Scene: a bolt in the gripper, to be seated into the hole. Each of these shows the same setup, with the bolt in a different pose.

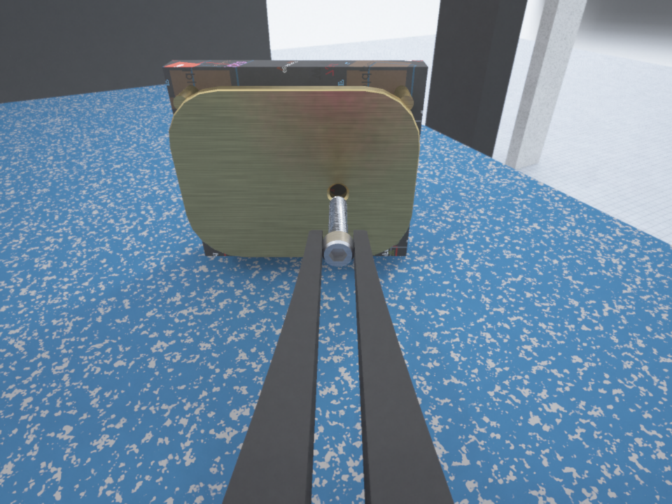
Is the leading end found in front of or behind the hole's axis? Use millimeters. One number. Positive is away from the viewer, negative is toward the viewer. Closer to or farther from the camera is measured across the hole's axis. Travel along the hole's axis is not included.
0
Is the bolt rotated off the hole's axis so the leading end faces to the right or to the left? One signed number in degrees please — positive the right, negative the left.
0
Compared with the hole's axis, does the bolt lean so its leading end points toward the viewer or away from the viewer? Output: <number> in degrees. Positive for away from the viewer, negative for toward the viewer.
0
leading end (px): x=338, y=203

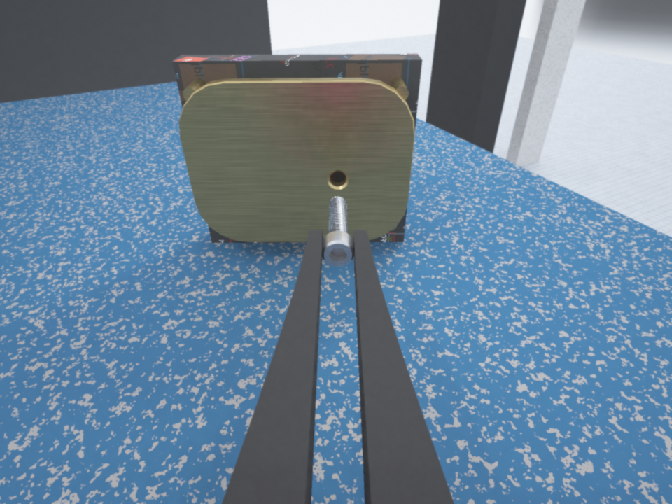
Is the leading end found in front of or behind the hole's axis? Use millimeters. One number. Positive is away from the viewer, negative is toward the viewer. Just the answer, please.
0
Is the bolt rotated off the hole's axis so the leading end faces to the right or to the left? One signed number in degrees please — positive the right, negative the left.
0
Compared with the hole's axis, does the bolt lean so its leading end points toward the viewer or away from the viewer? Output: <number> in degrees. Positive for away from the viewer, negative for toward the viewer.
0
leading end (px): x=338, y=203

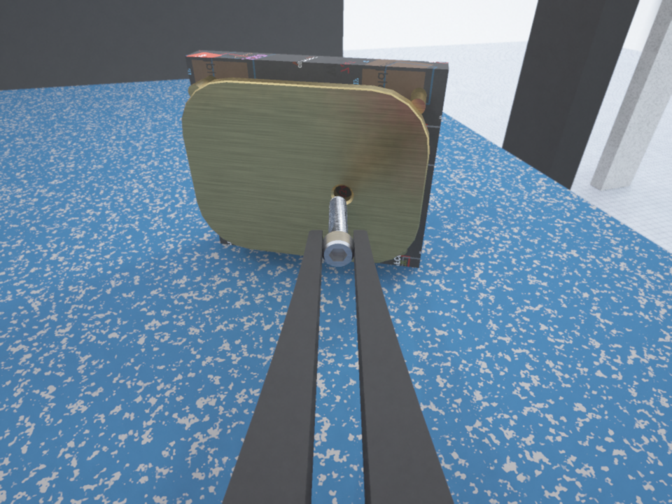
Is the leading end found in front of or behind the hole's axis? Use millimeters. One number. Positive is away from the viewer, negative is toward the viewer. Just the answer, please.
2
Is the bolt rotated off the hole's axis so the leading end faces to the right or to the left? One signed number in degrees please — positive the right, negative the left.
-11
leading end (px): x=338, y=203

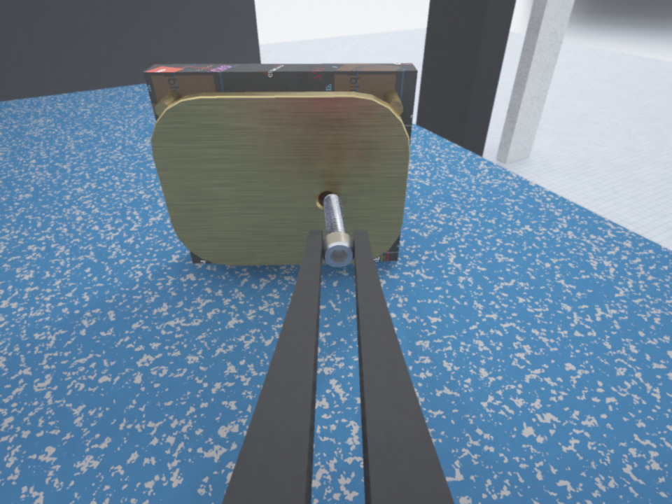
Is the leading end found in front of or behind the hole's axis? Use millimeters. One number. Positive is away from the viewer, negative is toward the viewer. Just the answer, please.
-1
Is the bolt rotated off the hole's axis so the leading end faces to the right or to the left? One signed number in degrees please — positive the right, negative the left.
-3
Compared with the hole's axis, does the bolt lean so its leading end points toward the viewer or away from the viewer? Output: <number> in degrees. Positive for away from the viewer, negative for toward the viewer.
-2
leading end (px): x=332, y=201

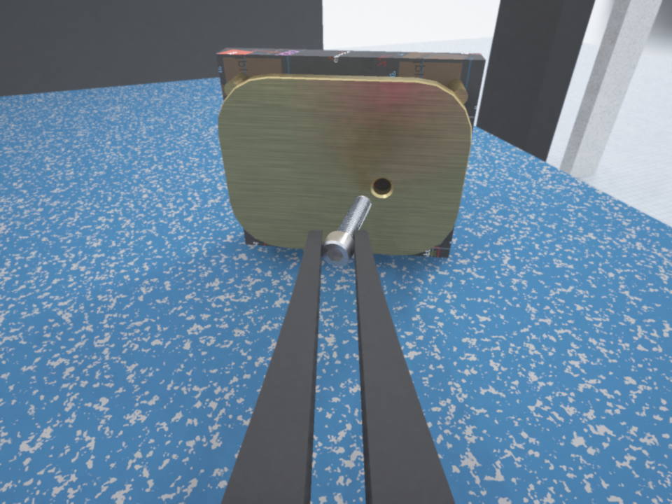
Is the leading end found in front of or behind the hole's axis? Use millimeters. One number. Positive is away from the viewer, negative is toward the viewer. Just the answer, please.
3
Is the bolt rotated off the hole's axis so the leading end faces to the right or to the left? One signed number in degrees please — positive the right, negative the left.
12
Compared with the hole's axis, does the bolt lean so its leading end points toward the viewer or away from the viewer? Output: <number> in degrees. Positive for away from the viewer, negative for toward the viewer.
-3
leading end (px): x=363, y=202

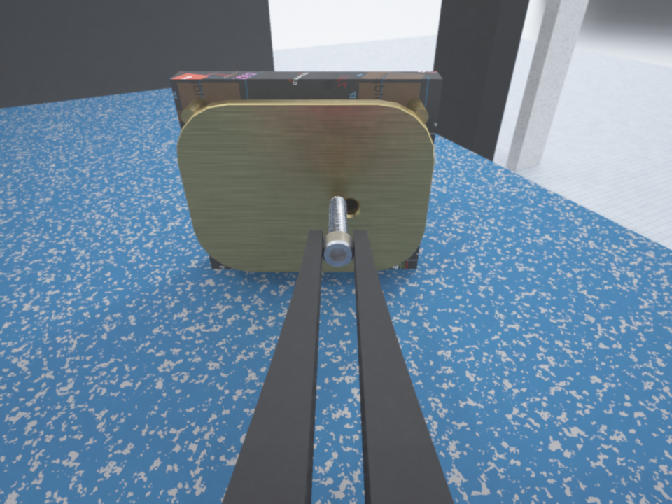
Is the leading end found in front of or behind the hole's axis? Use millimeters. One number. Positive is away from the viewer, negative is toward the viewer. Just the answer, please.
-3
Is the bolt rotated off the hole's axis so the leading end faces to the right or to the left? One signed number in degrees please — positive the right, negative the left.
0
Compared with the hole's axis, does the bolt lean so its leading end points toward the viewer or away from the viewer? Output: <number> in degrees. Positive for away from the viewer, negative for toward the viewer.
0
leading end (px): x=338, y=203

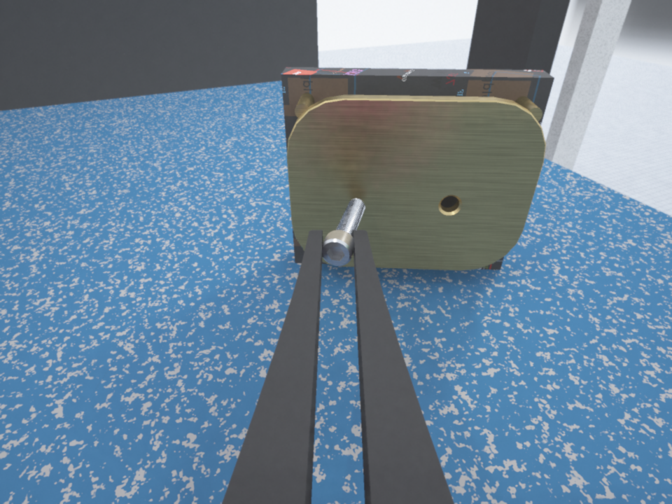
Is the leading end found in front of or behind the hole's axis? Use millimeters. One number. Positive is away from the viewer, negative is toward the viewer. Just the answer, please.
-8
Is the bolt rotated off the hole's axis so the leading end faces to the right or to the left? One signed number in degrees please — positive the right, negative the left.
10
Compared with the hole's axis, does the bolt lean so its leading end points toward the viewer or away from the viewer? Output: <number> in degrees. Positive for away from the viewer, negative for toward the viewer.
3
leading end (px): x=357, y=205

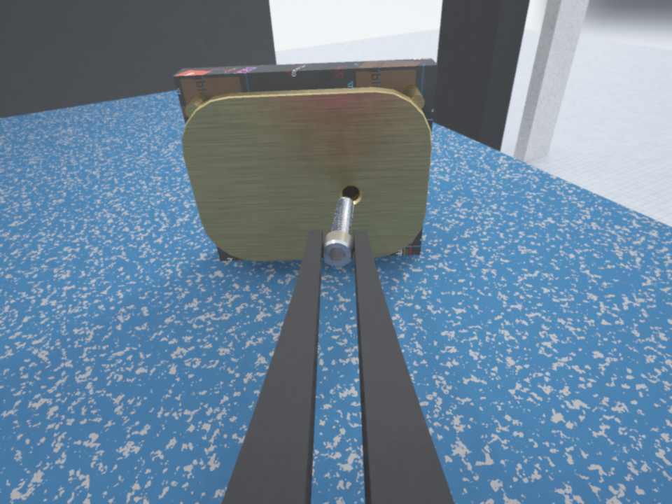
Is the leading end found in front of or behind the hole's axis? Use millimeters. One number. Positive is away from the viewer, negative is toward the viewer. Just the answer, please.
0
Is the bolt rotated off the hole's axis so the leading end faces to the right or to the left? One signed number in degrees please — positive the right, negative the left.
5
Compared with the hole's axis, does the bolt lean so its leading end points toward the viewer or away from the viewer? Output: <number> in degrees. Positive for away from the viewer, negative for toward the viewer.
1
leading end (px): x=345, y=204
